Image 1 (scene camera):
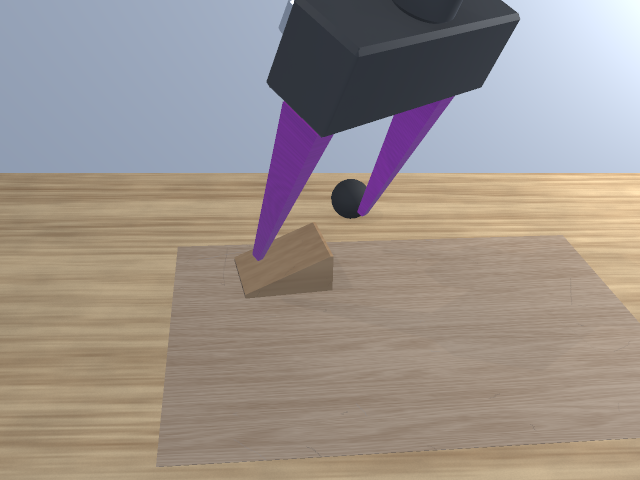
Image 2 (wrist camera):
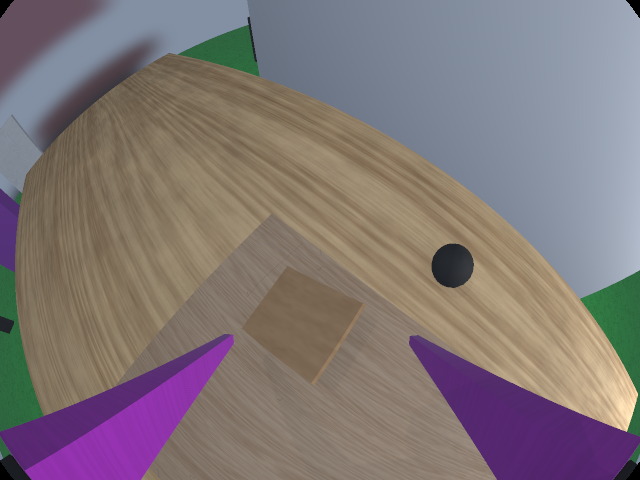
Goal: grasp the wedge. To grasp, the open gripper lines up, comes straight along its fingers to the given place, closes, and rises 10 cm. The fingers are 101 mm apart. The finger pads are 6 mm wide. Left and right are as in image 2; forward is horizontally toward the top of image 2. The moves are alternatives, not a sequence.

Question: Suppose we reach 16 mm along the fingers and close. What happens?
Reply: It slips out of the fingers as they lift.

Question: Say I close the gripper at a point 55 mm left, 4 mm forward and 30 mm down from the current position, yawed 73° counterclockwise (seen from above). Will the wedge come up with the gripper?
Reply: No.

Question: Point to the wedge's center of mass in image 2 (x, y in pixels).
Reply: (309, 327)
